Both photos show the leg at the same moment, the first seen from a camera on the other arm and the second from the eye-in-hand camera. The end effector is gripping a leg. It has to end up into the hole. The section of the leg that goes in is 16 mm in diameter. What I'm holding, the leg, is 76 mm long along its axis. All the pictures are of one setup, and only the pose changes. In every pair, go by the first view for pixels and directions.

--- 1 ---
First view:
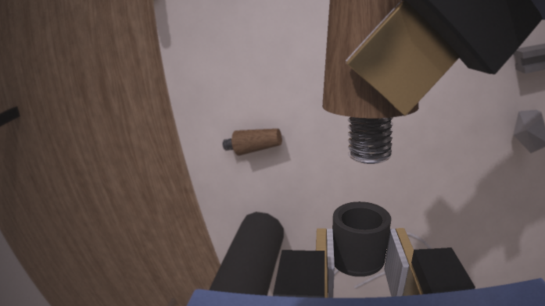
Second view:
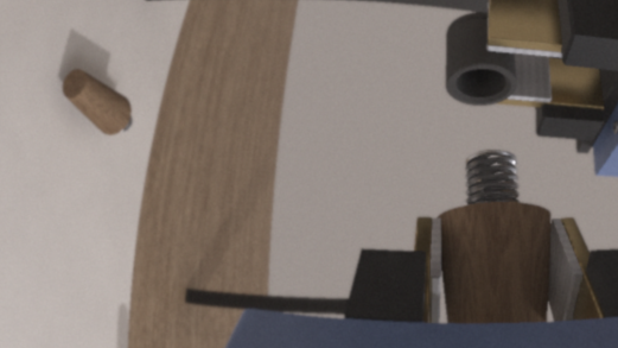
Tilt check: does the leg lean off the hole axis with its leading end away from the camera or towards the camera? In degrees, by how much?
Away, 2 deg
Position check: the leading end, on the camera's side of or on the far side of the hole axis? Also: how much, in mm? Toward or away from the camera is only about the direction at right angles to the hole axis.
Camera's side, 2.0 mm
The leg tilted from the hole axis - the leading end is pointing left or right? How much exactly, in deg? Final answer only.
Right, 3 deg
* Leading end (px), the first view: (369, 155)
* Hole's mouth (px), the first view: (362, 215)
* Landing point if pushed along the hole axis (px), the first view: (364, 218)

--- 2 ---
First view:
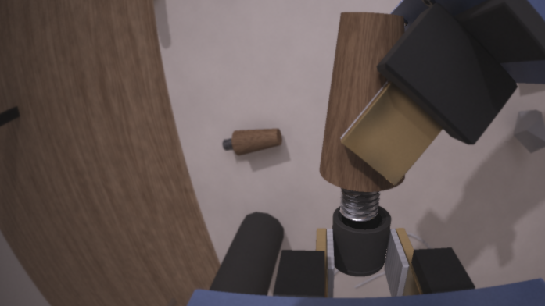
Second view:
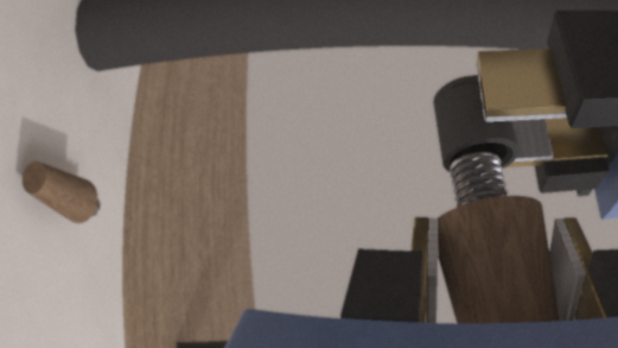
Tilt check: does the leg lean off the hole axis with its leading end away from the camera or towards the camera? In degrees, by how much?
Away, 1 deg
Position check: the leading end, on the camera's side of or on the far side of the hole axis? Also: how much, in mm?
Far side, 2.0 mm
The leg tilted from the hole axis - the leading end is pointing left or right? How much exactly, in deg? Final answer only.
Left, 1 deg
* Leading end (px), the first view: (358, 211)
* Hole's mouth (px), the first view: (362, 215)
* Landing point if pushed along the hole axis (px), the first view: (358, 212)

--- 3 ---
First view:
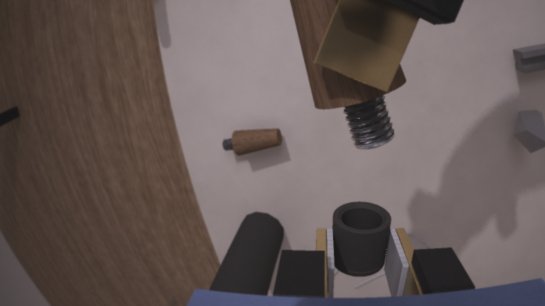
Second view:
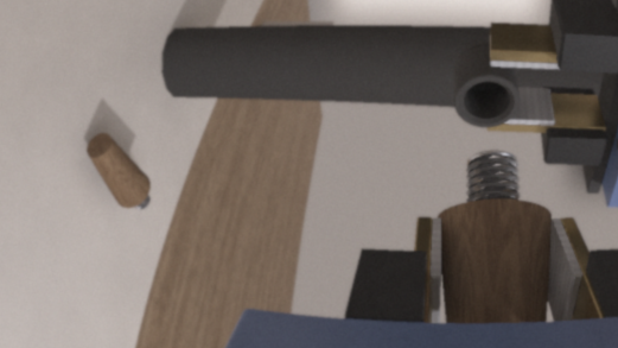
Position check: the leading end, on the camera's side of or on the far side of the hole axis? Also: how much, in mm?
Far side, 0.6 mm
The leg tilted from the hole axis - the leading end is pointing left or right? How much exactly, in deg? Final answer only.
Right, 19 deg
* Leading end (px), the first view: (374, 140)
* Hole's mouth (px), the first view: (362, 215)
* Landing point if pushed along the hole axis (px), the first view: (367, 215)
